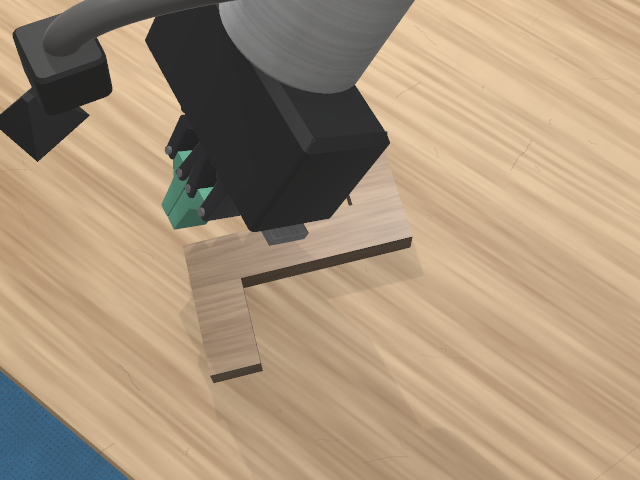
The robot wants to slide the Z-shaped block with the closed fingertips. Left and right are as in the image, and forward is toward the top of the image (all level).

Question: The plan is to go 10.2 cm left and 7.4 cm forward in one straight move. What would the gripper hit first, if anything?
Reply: Nothing
